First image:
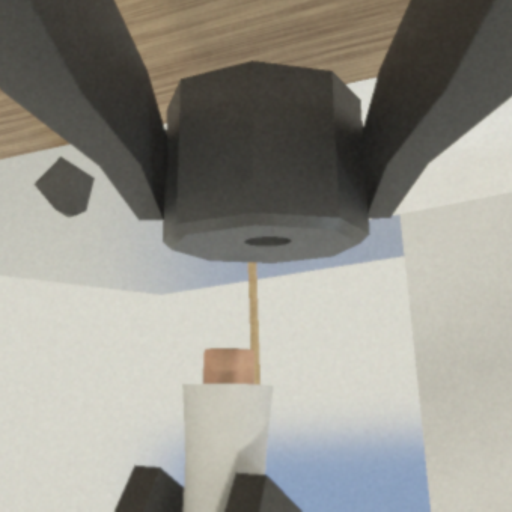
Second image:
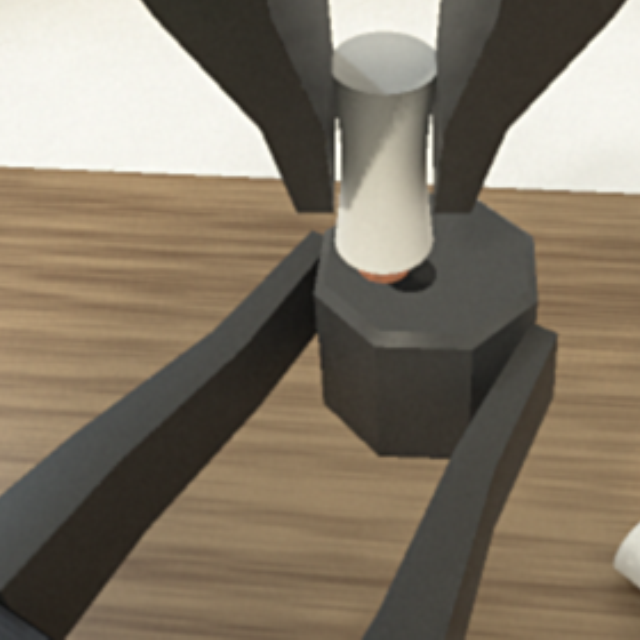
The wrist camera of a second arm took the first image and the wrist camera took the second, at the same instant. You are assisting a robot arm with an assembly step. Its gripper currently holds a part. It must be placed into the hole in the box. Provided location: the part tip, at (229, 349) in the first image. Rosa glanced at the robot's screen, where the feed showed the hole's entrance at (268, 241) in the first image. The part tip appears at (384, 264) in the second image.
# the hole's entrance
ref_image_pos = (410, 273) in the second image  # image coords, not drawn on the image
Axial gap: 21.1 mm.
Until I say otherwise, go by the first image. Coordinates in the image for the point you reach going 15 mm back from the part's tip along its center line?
(225, 453)

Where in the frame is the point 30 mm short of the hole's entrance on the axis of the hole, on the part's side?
(270, 407)

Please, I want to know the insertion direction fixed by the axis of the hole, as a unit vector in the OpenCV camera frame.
[-0.02, -0.94, 0.33]

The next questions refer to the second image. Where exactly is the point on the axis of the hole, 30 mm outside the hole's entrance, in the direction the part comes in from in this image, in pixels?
(409, 137)

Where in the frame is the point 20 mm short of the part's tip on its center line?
(384, 160)

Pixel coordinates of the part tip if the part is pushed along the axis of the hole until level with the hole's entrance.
(386, 359)

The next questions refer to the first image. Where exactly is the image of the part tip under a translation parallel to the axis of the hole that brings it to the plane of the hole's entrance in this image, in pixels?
(229, 219)

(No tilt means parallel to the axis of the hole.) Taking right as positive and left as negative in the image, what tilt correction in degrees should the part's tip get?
-2°

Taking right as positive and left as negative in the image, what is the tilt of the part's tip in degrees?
2°

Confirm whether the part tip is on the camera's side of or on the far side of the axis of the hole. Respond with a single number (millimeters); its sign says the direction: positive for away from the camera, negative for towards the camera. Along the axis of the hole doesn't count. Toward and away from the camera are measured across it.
-18.4

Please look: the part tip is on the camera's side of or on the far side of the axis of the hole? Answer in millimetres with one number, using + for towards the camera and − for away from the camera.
18.4

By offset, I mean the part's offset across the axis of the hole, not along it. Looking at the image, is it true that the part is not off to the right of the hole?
Yes

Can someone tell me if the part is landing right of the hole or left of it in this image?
It's landing left of it.
